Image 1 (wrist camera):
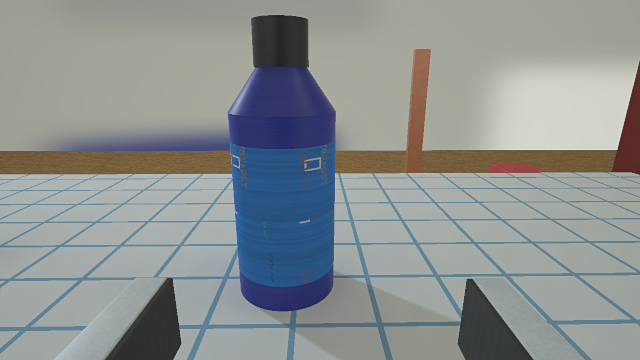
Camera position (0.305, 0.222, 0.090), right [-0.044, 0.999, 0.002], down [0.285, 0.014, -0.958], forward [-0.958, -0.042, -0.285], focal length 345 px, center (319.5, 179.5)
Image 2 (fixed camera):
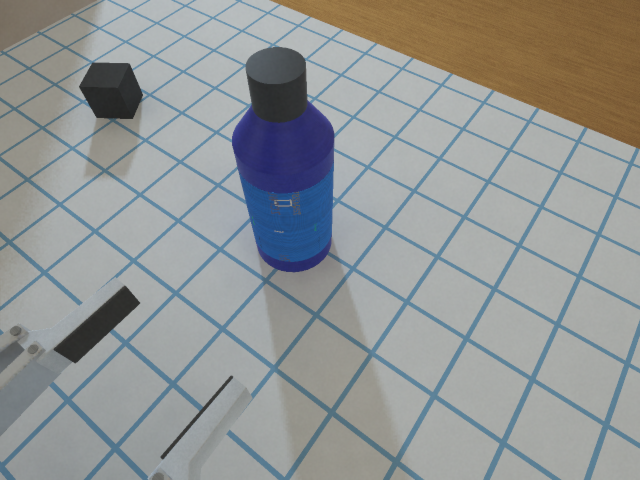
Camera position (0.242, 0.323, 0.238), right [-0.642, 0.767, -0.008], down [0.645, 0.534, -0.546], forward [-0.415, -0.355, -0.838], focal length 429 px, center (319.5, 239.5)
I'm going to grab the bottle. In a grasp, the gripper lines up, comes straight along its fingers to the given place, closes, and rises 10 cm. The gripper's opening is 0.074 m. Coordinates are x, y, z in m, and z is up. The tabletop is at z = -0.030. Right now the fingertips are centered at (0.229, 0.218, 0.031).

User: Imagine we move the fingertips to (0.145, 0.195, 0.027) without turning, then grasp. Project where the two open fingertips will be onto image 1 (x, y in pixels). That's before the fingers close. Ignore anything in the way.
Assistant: (206, 207) and (354, 207)

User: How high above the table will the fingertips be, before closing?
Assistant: 0.057 m

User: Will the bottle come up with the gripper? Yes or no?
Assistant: No

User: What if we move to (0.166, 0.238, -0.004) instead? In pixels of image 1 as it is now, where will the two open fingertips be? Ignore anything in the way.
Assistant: (289, 289) and (449, 289)

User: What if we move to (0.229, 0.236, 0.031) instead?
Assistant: (245, 313) and (531, 314)

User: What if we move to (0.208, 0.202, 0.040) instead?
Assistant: (152, 245) and (388, 245)

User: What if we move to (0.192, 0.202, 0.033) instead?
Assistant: (177, 239) and (380, 240)

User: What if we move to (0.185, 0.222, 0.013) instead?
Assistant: (239, 280) and (426, 280)

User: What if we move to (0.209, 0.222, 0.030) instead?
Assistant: (217, 273) and (450, 274)

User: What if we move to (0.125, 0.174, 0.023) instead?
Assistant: (182, 202) and (314, 202)

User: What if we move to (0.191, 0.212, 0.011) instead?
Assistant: (211, 292) and (404, 292)
